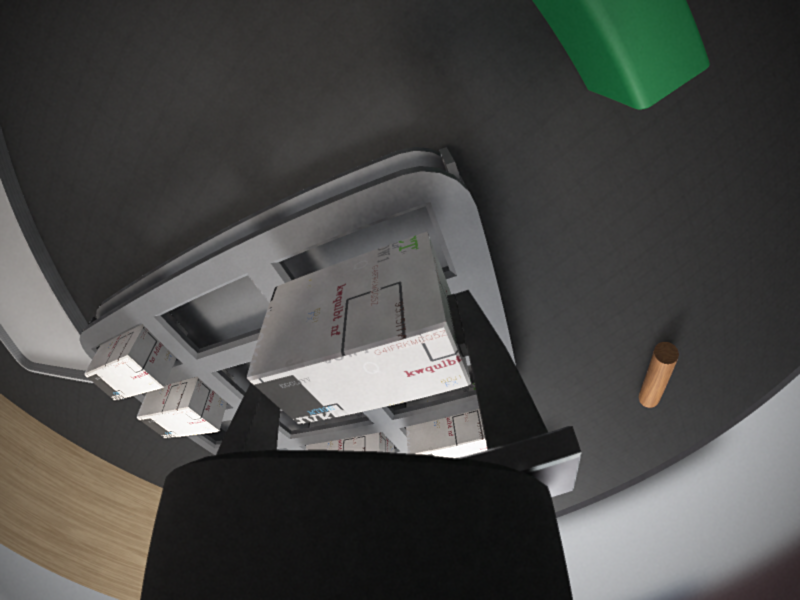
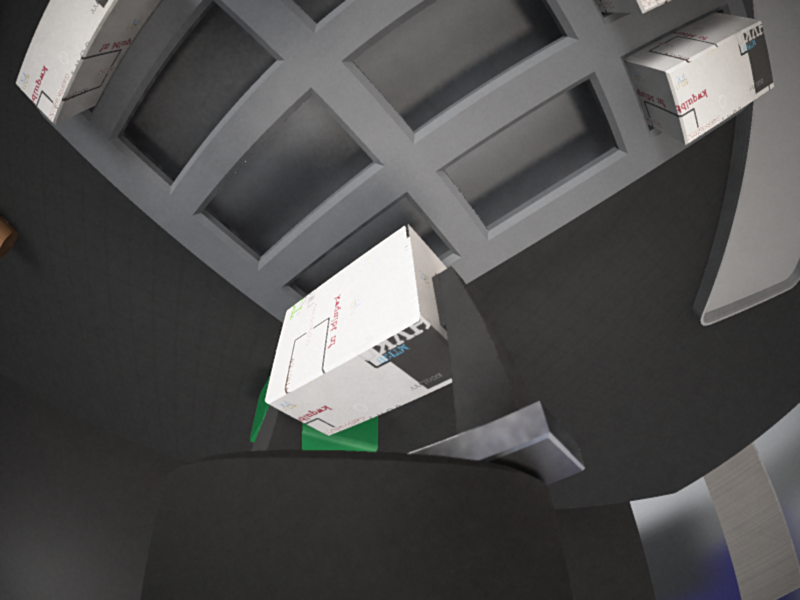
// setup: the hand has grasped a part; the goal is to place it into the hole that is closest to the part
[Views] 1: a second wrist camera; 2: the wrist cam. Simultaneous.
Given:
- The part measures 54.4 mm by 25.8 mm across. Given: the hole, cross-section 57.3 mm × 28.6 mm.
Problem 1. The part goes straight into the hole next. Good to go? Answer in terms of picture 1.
Yes. It's lined up and straight, so guide it straight in.
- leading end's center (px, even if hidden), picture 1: (362, 288)
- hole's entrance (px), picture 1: (364, 268)
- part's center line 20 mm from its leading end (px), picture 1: (360, 330)
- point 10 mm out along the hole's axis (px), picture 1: (363, 286)
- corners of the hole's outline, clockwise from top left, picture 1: (277, 265), (426, 208), (450, 273), (315, 317)
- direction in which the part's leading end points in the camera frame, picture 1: [-0.04, -0.65, 0.76]
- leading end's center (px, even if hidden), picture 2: (366, 293)
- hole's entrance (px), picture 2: (367, 272)
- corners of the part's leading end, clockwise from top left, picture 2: (290, 309), (407, 225), (451, 275), (336, 344)
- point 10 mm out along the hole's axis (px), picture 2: (366, 290)
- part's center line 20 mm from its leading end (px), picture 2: (365, 336)
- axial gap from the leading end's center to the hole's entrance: 11.3 mm
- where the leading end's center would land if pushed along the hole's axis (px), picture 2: (367, 273)
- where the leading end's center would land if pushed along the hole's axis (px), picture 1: (363, 268)
